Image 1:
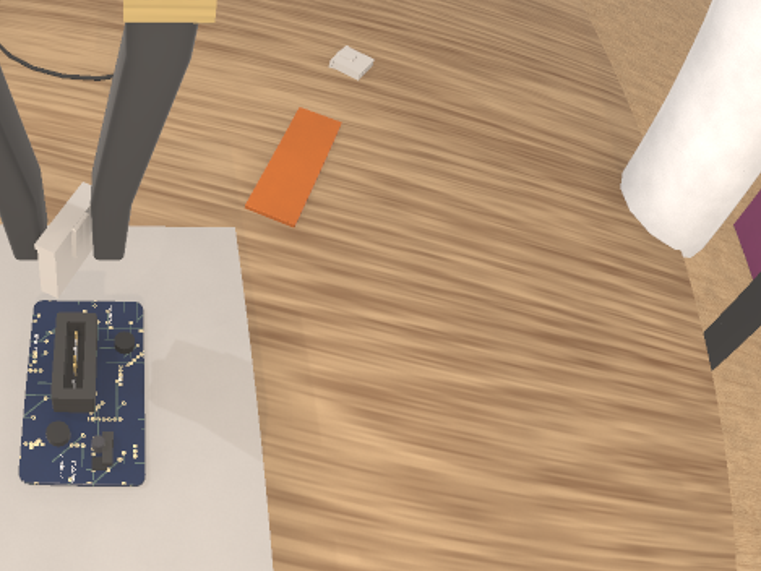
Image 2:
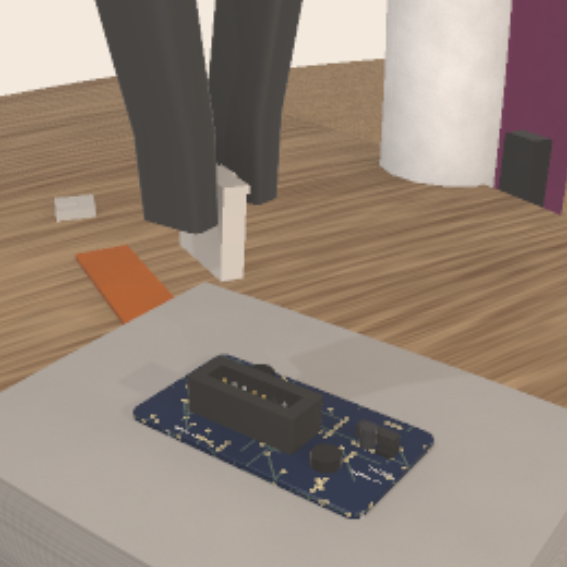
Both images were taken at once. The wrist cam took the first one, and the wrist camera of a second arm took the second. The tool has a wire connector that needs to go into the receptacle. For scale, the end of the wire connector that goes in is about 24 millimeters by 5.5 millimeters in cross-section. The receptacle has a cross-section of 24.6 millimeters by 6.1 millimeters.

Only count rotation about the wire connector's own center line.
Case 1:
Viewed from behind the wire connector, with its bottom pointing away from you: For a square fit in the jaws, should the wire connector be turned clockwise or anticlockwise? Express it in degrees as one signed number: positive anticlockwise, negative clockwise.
27
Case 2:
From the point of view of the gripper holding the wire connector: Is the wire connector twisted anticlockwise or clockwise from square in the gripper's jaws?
clockwise
